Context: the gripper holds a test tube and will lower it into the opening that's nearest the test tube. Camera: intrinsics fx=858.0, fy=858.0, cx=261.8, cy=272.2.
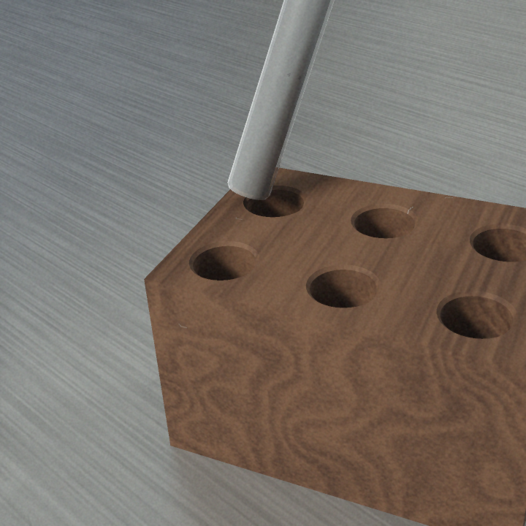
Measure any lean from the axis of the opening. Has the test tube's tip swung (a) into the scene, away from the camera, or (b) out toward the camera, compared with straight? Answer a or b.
b
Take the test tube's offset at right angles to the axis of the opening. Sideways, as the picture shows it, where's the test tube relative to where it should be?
Too far left
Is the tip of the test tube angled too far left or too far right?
Too far left
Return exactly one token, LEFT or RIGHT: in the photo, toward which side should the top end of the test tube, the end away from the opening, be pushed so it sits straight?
LEFT
